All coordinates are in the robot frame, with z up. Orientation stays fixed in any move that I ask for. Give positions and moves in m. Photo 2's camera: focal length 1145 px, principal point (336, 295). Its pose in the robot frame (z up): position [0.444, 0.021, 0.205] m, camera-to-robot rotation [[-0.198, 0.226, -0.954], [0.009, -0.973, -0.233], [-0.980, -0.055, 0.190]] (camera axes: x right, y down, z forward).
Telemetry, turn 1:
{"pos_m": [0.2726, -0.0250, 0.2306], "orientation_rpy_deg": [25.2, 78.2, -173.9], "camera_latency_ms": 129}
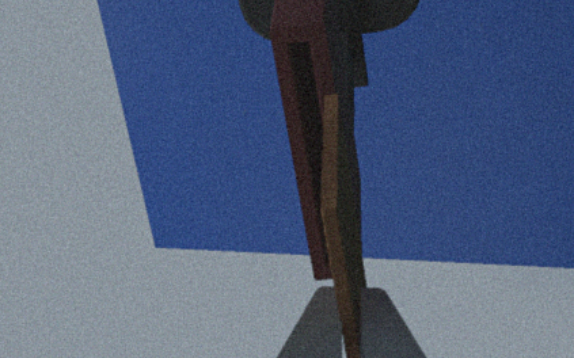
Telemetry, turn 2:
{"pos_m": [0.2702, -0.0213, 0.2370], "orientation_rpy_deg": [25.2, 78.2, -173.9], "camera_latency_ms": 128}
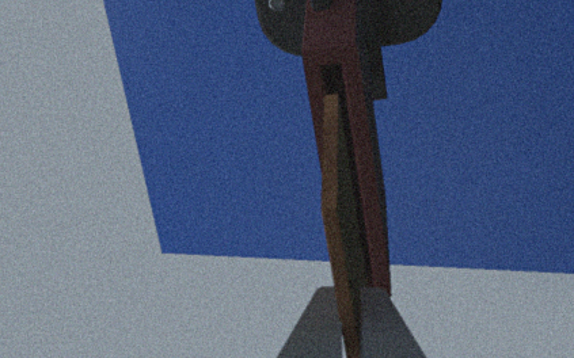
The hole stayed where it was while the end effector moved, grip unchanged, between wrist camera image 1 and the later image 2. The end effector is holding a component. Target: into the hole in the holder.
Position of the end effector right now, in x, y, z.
[0.2702, -0.0213, 0.2370]

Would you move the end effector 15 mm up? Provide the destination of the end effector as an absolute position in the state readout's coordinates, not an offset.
[0.2702, -0.0213, 0.2520]

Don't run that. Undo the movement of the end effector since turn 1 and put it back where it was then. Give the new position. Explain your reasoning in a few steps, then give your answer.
Now at [0.2702, -0.0213, 0.2370]
Move by [0.0024, -0.0037, -0.0064]
x: 0.2702 + 0.0024 = 0.2726
y: -0.0213 - 0.0037 = -0.0250
z: 0.2370 - 0.0064 = 0.2306
So: [0.2726, -0.0250, 0.2306]
